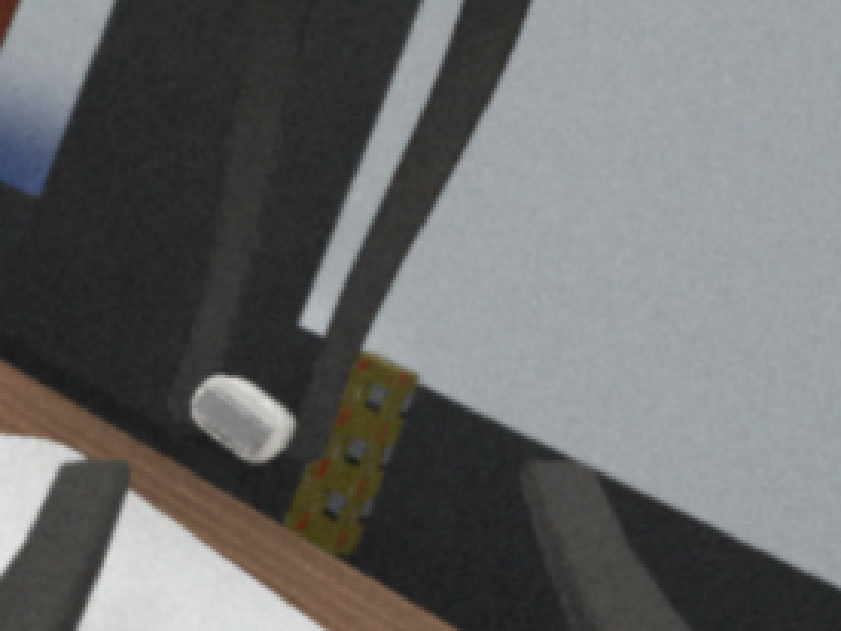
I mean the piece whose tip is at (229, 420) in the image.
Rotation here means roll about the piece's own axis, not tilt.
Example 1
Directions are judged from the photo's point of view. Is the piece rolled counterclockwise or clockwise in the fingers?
Clockwise
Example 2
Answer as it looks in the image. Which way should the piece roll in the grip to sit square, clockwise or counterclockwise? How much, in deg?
Counterclockwise, 18°
